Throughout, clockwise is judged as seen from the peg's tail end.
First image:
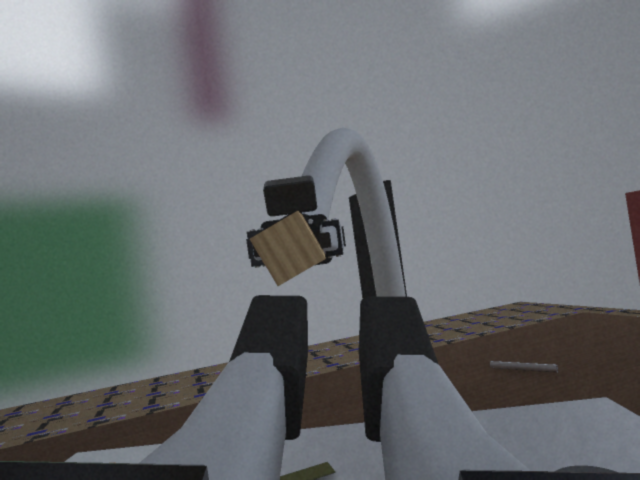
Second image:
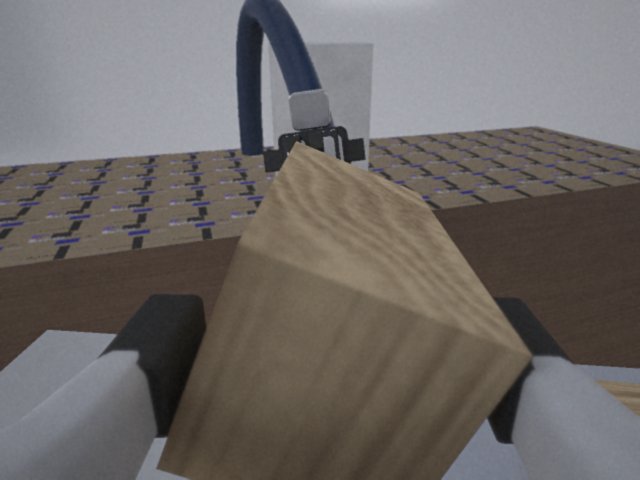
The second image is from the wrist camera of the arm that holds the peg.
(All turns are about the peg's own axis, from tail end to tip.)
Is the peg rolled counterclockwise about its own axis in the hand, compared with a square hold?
No
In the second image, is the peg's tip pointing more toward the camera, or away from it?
Away
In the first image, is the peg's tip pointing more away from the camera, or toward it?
Toward
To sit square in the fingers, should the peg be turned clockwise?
No
